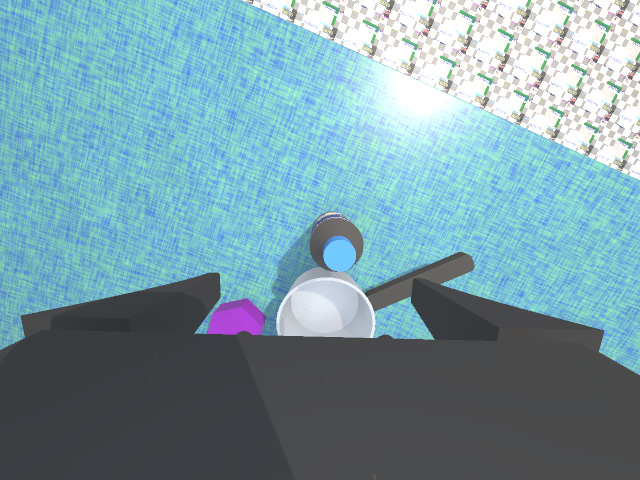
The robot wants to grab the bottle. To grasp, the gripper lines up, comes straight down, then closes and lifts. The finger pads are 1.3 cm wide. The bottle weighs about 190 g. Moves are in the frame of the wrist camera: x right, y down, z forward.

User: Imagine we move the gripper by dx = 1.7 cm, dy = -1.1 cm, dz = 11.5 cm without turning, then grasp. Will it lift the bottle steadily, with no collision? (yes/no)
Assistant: yes
